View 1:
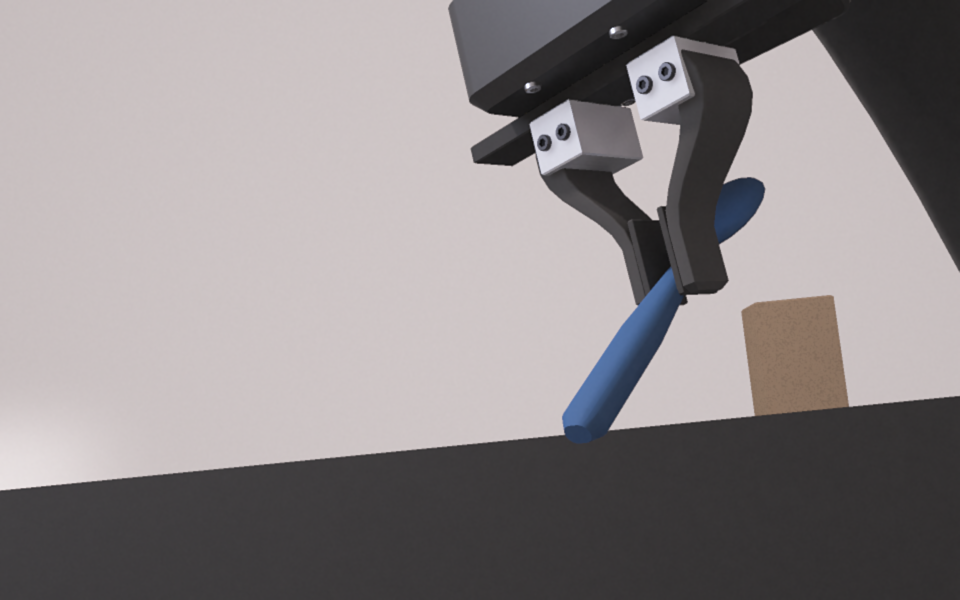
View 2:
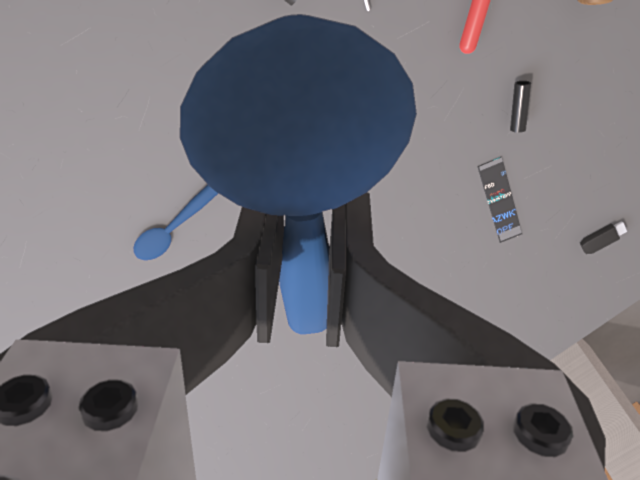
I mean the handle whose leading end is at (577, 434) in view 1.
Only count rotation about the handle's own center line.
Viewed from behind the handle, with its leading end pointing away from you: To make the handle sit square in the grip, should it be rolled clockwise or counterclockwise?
clockwise

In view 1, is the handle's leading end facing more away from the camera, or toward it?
toward

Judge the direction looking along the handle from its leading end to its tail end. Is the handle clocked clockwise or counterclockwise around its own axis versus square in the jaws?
clockwise
